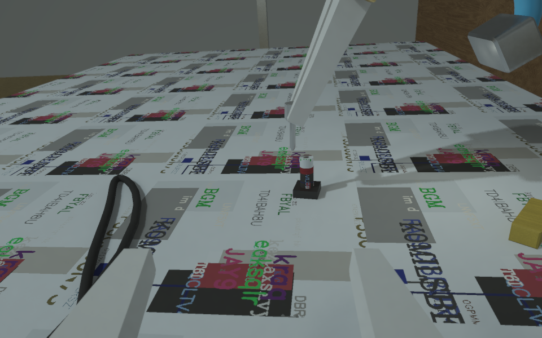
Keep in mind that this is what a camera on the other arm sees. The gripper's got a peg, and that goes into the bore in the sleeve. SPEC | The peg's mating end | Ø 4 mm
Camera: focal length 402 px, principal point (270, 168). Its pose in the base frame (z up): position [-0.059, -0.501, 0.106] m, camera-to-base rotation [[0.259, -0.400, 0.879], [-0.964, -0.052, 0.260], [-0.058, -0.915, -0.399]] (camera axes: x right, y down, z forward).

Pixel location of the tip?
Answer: (292, 150)

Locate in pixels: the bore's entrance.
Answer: (306, 157)

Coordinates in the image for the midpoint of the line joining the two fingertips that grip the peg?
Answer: (293, 120)

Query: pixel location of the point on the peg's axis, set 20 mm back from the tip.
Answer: (292, 122)

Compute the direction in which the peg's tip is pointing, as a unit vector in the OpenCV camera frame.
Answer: [0.02, 0.92, 0.40]

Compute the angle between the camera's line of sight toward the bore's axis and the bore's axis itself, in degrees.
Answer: 68

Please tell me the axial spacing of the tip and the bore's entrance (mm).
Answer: 6.0

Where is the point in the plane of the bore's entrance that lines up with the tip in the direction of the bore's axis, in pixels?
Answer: (292, 158)

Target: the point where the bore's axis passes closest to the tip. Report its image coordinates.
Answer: (306, 149)

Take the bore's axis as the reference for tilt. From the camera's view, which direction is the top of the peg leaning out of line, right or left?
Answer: Right

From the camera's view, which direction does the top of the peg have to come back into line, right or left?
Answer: Left

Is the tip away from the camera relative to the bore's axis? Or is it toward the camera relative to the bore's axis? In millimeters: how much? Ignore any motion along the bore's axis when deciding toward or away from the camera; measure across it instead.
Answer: 1.5 mm toward

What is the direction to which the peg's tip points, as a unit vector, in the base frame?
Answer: [-0.01, 0.04, -1.00]

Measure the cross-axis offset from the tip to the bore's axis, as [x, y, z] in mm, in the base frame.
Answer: [3.4, -8.8, 0.0]

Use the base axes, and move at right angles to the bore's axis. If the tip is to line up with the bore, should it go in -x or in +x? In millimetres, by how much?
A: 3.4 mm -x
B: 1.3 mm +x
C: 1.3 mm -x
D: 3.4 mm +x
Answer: D

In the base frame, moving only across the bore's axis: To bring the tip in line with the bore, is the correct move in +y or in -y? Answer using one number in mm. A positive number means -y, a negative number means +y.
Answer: 8.8

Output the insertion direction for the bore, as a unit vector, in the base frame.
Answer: [0.00, 0.00, -1.00]

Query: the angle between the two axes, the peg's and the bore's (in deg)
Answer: 2
